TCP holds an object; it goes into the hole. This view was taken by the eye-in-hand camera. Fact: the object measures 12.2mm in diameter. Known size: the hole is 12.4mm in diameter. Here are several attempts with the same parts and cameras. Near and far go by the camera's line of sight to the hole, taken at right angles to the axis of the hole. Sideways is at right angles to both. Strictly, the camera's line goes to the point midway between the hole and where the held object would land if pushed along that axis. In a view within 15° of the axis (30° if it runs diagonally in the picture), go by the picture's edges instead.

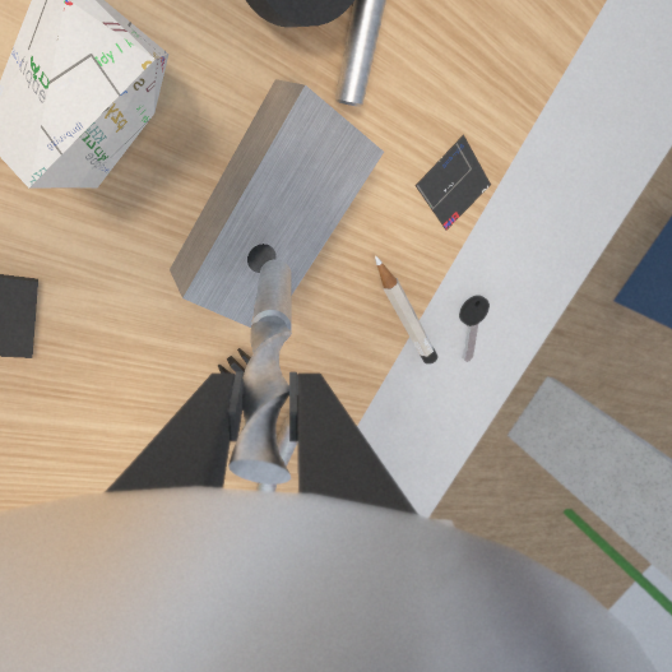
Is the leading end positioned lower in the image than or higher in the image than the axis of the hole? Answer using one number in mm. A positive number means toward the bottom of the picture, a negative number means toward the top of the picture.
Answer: +1.5
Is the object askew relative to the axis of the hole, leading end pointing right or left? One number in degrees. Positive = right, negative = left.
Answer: +21
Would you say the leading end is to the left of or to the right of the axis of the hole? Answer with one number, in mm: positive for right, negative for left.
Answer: +1.3
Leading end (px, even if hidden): x=275, y=273
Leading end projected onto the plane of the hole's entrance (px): x=265, y=261

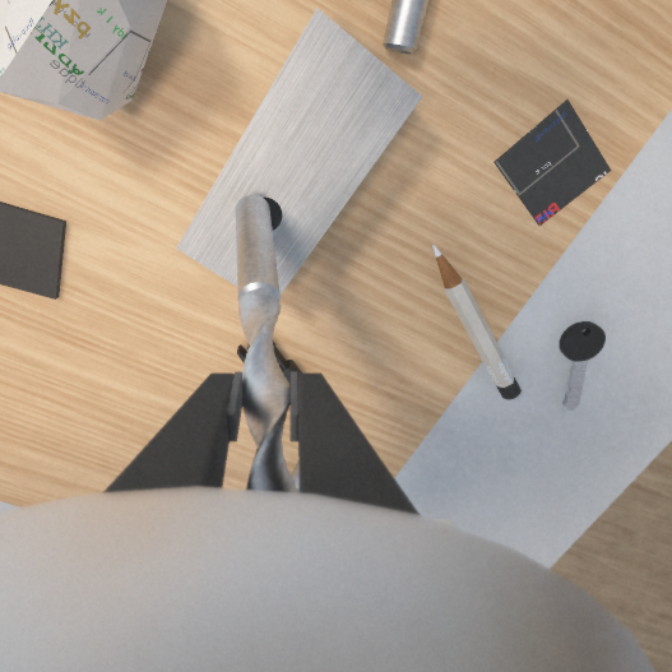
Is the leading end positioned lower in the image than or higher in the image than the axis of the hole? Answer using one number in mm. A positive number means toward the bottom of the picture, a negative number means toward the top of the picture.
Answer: -2.6
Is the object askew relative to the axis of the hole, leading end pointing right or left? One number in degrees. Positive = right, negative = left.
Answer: -5
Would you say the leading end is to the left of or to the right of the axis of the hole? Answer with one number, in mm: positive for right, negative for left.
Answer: -4.3
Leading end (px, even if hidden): x=252, y=208
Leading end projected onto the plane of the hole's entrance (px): x=252, y=207

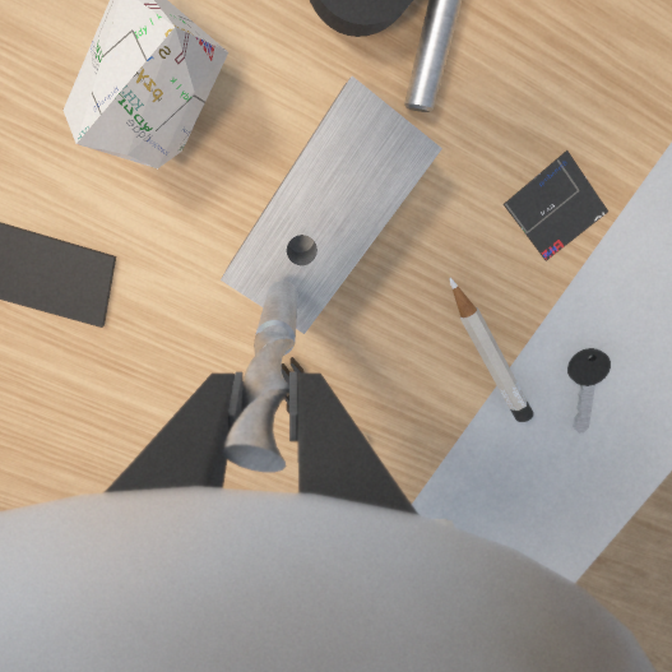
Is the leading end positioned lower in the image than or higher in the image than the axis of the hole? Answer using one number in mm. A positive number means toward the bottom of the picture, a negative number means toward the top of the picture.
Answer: +15.5
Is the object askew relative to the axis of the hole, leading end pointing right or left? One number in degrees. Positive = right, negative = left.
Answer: +2
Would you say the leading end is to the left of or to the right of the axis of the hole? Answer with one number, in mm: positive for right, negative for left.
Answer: -7.6
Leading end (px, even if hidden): x=282, y=295
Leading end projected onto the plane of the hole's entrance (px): x=283, y=287

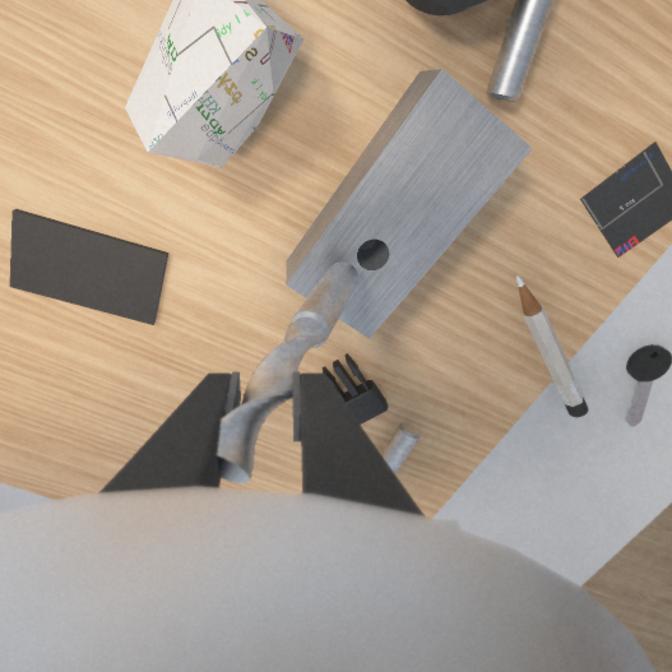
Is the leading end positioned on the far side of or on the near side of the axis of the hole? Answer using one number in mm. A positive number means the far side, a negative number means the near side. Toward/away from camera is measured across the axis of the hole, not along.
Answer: +1.6
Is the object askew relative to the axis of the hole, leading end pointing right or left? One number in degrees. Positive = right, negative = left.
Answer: +16
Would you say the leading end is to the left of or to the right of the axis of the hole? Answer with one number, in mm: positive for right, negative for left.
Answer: -13.1
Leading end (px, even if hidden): x=343, y=276
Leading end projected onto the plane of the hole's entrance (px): x=342, y=271

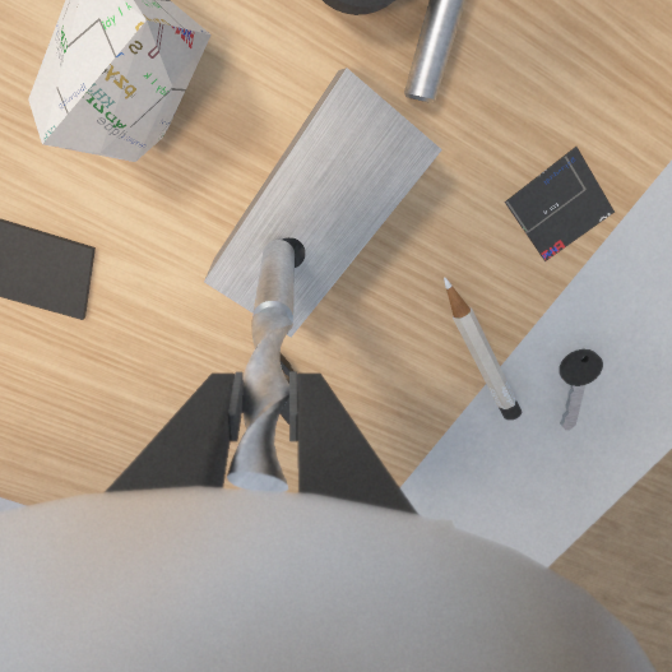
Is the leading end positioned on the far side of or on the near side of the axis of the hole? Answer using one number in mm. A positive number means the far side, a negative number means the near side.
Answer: -0.2
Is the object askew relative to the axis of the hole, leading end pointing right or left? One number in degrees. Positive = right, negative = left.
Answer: +1
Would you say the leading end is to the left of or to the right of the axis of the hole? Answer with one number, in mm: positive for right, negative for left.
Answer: -4.0
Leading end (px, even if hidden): x=278, y=253
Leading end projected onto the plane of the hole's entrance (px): x=278, y=252
